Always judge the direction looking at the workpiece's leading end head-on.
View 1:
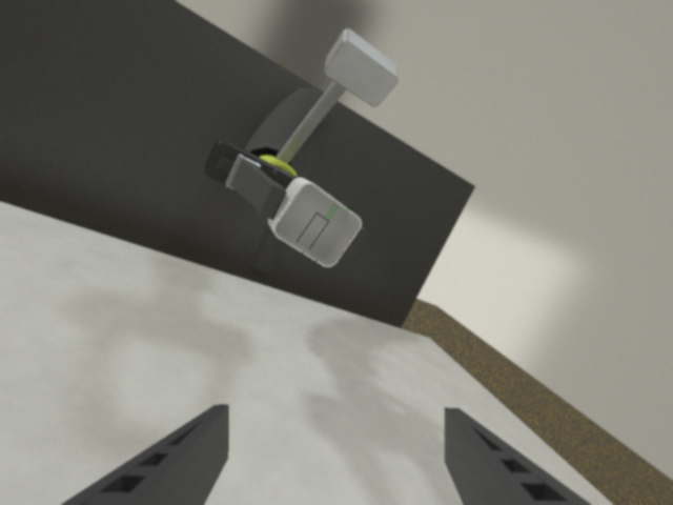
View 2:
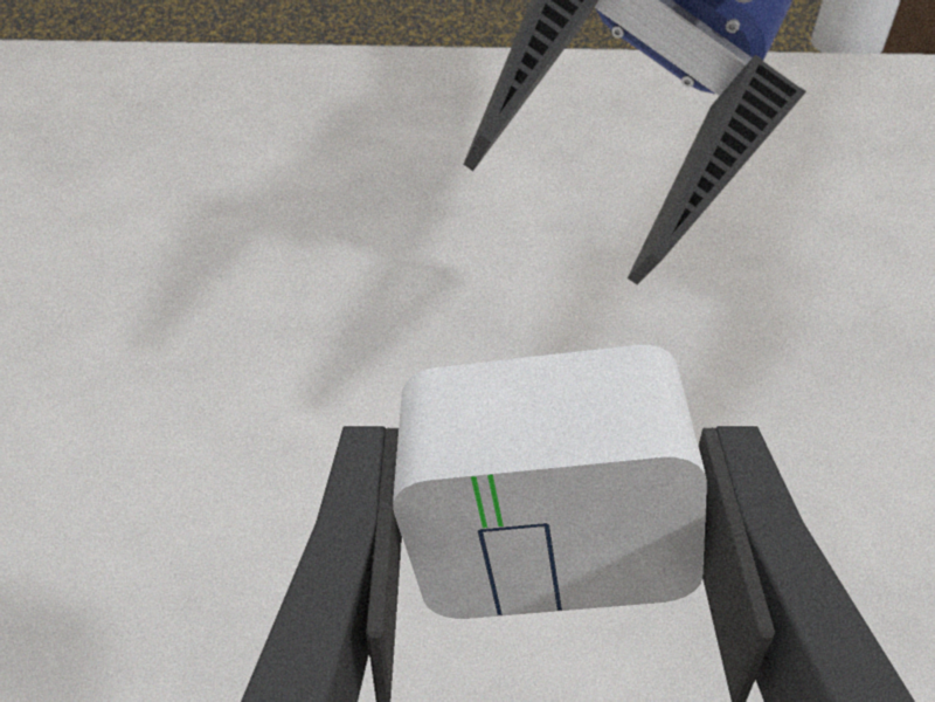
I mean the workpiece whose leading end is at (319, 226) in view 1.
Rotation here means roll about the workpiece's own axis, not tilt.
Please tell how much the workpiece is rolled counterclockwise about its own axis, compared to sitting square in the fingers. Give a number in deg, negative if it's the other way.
-8.7
